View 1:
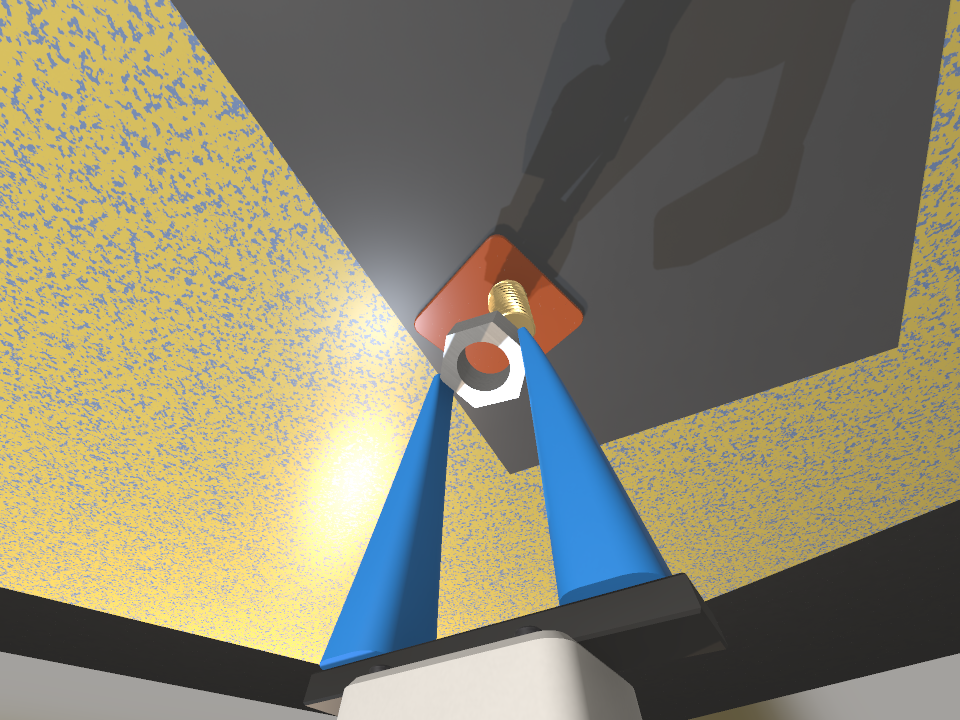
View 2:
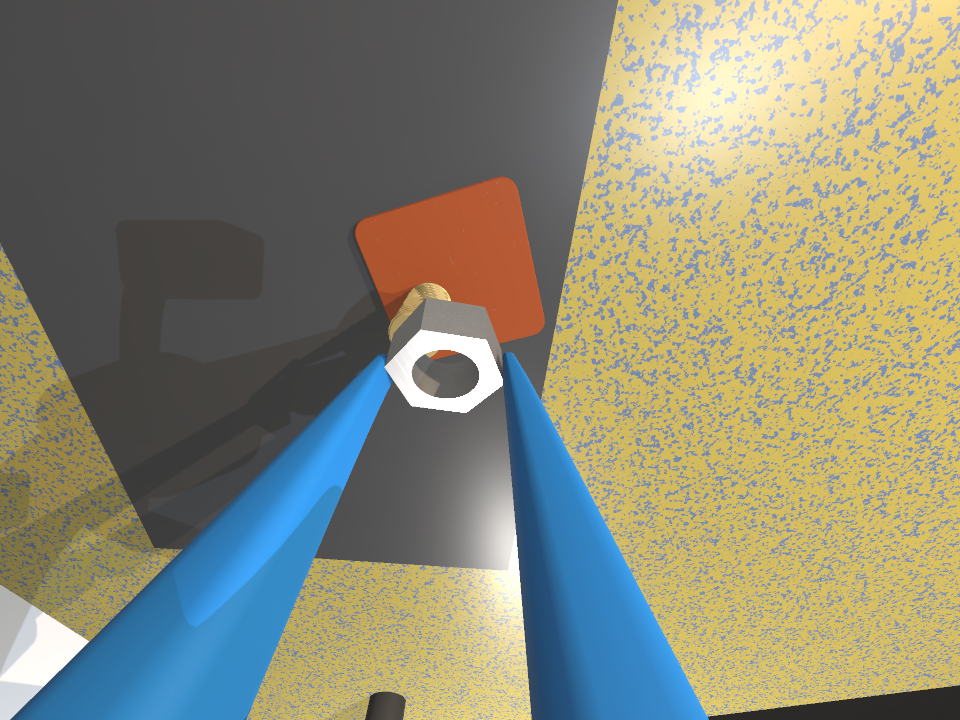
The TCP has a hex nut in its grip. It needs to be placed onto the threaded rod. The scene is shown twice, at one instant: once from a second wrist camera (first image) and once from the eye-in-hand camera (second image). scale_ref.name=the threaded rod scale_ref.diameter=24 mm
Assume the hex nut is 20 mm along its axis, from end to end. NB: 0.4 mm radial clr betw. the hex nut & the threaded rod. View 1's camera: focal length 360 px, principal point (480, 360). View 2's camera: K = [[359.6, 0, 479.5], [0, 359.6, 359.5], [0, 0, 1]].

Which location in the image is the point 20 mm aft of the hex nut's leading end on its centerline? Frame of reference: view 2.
(445, 374)

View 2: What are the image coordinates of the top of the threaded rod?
(415, 336)

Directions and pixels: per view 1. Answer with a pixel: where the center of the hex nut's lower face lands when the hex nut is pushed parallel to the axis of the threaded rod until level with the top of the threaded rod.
(488, 346)

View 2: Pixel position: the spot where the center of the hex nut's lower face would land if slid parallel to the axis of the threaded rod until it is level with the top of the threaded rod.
(449, 335)

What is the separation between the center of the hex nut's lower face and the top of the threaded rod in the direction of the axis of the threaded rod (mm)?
5.4 mm

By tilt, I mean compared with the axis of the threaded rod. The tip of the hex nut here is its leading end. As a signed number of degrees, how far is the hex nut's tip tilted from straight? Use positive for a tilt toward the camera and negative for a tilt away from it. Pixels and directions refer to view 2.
+13.0°

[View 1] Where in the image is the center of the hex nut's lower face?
(489, 351)

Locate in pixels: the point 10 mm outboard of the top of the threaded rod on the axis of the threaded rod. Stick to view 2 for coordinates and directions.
(411, 346)

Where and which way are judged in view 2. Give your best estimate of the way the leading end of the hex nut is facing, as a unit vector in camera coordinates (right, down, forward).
[-0.01, -0.66, 0.75]

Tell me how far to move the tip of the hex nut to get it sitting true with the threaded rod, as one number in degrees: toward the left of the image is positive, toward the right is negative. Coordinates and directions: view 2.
-6.1°

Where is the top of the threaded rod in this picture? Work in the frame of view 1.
(512, 332)

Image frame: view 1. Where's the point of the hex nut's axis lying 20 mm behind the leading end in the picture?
(483, 366)

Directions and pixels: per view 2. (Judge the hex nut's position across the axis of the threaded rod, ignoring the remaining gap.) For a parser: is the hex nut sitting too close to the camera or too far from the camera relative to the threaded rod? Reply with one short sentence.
It is too close to the camera.

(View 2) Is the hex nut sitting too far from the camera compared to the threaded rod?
No

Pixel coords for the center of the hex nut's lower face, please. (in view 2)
(448, 341)
